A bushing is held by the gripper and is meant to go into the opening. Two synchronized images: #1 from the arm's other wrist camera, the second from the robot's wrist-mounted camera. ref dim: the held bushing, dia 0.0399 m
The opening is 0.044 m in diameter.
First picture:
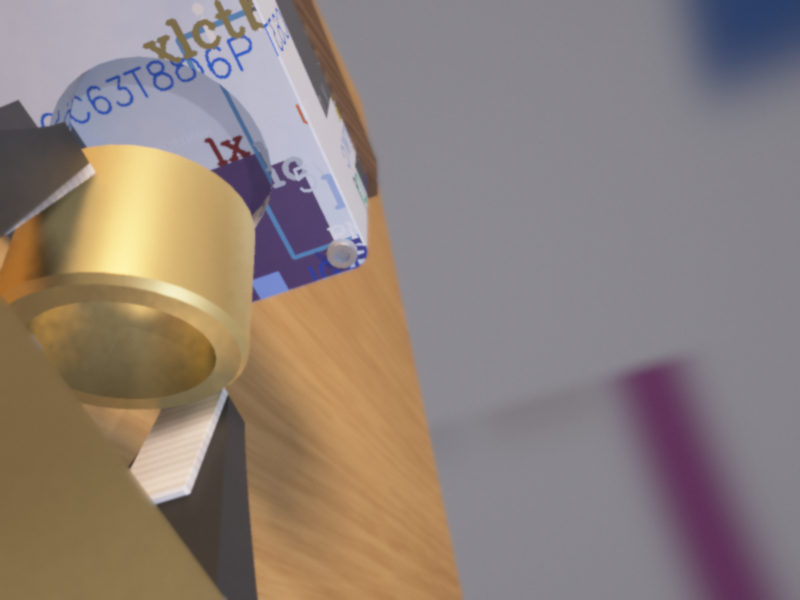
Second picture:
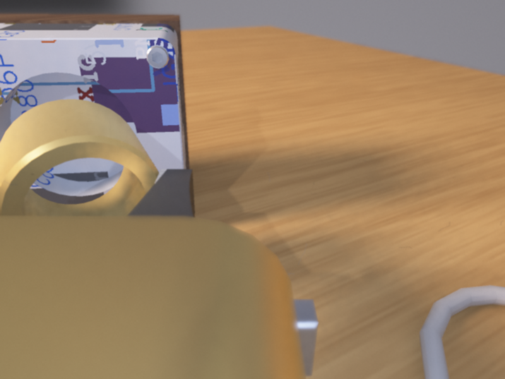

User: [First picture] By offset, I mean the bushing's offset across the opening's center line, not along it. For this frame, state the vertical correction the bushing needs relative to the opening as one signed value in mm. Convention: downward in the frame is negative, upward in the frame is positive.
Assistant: +5.1 mm
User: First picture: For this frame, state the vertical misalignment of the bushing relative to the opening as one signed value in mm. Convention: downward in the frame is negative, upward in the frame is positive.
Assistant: -5.1 mm
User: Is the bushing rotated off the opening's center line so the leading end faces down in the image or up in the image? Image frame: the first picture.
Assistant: Up
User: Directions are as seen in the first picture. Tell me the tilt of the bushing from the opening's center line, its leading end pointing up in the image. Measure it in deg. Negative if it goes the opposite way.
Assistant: 18.7
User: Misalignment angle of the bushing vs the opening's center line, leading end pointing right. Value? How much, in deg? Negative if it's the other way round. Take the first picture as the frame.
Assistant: -3.2
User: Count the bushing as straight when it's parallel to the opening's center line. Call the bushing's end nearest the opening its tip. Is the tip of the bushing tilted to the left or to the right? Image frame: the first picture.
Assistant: The tip is tilted to the left.
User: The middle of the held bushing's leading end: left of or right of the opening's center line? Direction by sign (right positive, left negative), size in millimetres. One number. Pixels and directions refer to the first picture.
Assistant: 0.1
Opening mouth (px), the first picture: (163, 168)
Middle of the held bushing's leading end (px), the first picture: (146, 228)
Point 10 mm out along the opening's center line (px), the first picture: (149, 188)
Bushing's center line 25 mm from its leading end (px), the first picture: (125, 339)
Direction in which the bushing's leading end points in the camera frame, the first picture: [-0.10, -0.80, 0.59]
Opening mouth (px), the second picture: (70, 138)
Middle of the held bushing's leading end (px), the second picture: (74, 162)
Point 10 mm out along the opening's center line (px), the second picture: (62, 150)
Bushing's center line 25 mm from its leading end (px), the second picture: (87, 204)
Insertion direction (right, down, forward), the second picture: [-0.15, -0.47, 0.87]
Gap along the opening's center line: 16.4 mm
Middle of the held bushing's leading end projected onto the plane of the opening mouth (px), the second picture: (86, 142)
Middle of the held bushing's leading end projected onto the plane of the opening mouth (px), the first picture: (169, 191)
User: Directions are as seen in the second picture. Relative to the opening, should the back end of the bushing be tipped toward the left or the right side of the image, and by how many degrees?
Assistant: Toward the left side, 18.7 degrees
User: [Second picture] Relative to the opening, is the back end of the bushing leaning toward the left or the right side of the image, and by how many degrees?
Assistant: Toward the right side, 18.7 degrees
